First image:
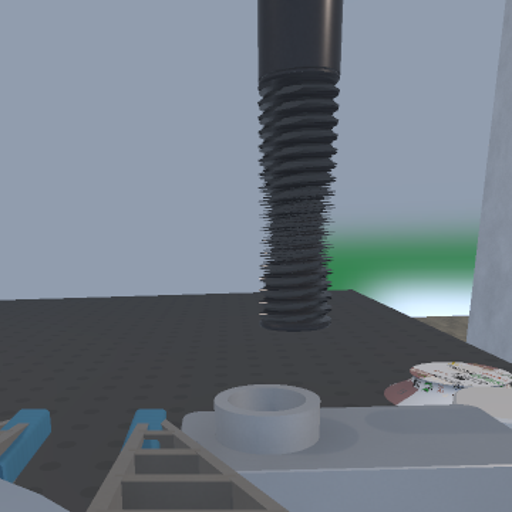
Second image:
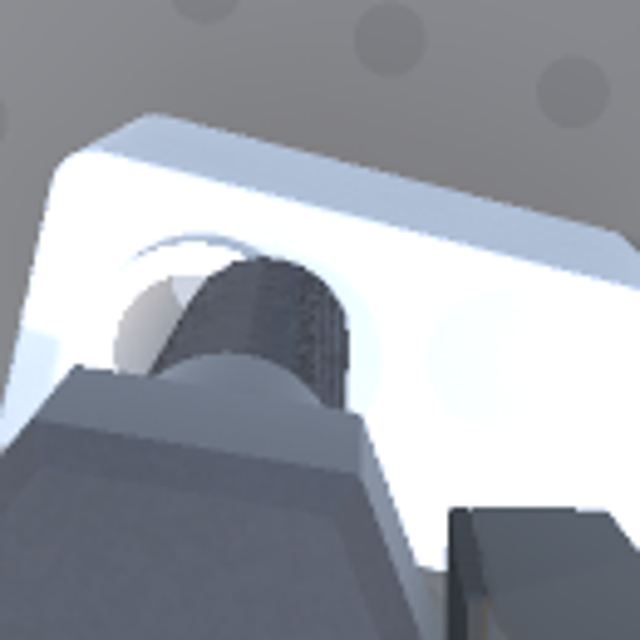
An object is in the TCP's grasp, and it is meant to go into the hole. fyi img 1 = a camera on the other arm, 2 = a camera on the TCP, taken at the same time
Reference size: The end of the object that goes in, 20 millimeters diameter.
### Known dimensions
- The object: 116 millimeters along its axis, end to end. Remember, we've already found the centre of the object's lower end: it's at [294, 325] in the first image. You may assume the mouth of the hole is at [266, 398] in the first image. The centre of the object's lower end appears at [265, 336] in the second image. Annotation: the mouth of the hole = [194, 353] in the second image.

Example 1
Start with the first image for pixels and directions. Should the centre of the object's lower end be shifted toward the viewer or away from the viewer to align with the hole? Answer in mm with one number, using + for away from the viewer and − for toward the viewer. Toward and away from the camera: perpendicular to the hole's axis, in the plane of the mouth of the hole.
-8.9

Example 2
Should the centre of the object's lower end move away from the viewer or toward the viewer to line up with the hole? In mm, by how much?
toward, 8.9 mm

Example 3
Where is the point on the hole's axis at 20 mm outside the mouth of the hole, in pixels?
[266, 325]

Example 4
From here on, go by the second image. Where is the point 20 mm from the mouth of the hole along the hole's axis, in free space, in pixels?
[179, 386]

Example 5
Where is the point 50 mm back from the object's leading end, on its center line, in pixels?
[235, 438]

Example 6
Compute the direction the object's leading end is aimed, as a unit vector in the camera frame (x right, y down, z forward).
[-0.01, -0.19, 0.98]

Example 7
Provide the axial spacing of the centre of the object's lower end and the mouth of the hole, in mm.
18.2 mm

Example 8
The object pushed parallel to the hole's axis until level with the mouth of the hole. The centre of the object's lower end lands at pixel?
[273, 310]

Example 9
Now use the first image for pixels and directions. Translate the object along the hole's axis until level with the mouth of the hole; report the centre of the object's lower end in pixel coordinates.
[293, 389]

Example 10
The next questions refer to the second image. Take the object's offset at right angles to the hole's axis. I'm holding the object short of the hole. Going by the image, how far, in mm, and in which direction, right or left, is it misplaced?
10.1 mm, right
